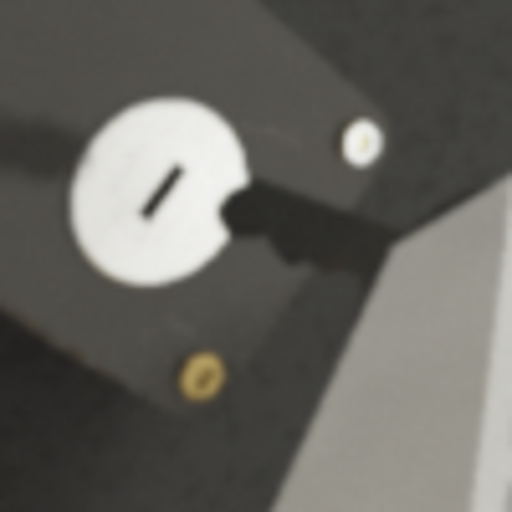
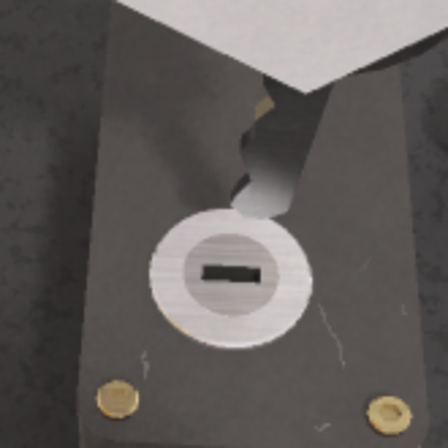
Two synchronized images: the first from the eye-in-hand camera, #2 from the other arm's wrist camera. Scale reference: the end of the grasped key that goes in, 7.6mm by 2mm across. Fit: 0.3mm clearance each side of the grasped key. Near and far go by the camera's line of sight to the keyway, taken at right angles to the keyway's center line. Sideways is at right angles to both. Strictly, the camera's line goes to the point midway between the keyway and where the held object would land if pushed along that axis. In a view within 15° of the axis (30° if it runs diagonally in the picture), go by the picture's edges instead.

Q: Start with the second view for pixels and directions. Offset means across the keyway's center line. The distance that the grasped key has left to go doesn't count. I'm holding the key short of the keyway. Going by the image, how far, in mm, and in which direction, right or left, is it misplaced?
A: 1.3 mm, right

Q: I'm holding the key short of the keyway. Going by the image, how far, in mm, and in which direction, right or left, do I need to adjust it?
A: 1.3 mm, left

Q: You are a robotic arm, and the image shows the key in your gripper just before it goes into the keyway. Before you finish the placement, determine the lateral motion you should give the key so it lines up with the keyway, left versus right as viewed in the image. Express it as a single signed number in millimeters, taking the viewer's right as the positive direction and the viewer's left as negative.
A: -1.3 mm

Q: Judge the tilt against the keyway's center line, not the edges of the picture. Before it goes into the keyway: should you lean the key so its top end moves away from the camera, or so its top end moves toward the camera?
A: away

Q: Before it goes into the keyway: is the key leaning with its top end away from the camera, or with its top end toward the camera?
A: toward

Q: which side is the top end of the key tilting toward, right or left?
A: right
